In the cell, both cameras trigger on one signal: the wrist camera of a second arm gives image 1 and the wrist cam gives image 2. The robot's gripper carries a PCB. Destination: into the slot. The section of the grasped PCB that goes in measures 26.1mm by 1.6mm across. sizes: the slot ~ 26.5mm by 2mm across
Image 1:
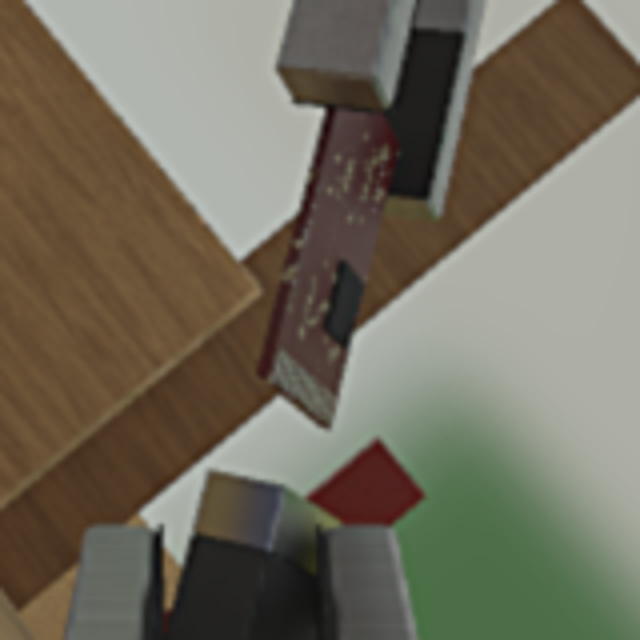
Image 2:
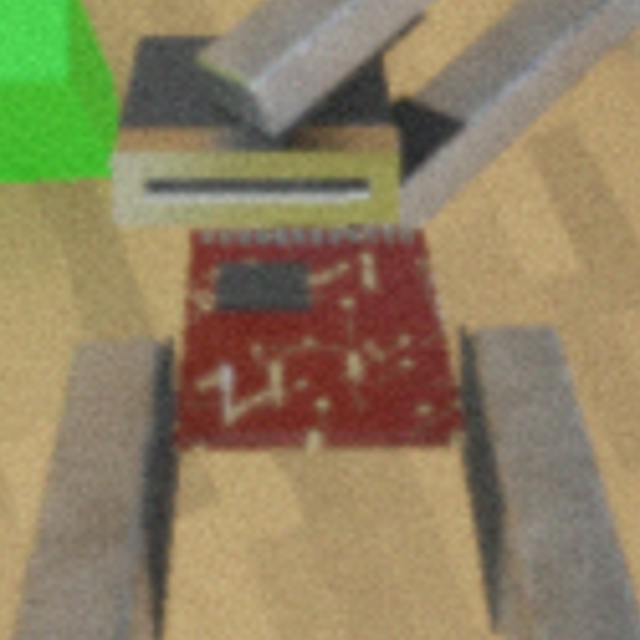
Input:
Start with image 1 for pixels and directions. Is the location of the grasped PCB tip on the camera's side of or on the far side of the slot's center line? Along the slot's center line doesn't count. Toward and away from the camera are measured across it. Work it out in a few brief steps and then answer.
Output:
Image 1: tip at [295, 405], slot at [288, 504]
Image 2: tip at [307, 232], slot at [256, 189]
Let g be the gap along the axis, d the offset away from image 1's camera, and s the offset to the right in image 1
s ≈ -2.0 mm
In image 1 it looks 11.4 mm out along the axis: 0.99 g - 0.11 d = 11.4
In image 2 it looks 5.9 mm across the axis (right is positive): -0.93 d - 0.36 s = 5.9
Solving: g = 10.9 mm, d = -5.6 mm
Final answer: camera's side
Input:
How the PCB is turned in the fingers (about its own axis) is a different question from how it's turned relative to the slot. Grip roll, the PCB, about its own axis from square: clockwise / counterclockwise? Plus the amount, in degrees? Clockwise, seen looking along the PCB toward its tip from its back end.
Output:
clockwise, 2 degrees
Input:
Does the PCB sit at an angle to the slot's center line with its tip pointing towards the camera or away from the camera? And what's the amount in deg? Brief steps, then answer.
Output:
Tip at [295, 405]
30 mm back along its center line: [352, 177]
If it were straight, that would be at [350, 179]
The difference has a component of 1.4 px towards the camera
At about 2.7 px/mm, that's 1.4 / 2.7 = 0.5 mm
Its back end leans asin(0.5 / 30) = 1° that way, so its tip points away from the camera
Final answer: away, 1 degree
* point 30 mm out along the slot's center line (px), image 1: [343, 274]
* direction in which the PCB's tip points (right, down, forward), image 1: [-0.25, 0.91, -0.32]
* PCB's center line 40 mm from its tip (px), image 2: [320, 438]
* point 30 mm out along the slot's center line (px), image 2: [251, 320]
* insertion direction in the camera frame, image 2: [0.00, -0.28, 0.96]
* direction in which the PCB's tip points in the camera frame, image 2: [-0.02, -0.27, 0.96]
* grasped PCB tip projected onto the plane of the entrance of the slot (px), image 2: [305, 189]
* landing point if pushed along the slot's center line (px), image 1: [273, 495]
